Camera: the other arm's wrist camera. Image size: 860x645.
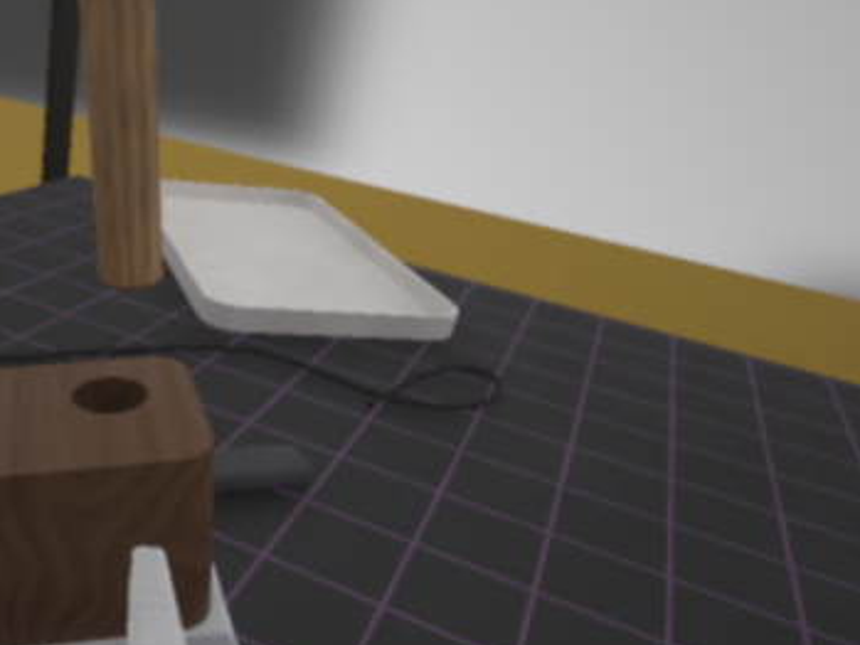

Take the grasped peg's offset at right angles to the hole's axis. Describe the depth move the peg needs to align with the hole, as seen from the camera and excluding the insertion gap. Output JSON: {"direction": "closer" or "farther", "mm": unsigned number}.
{"direction": "closer", "mm": 18}

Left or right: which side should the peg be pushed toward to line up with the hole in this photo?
left
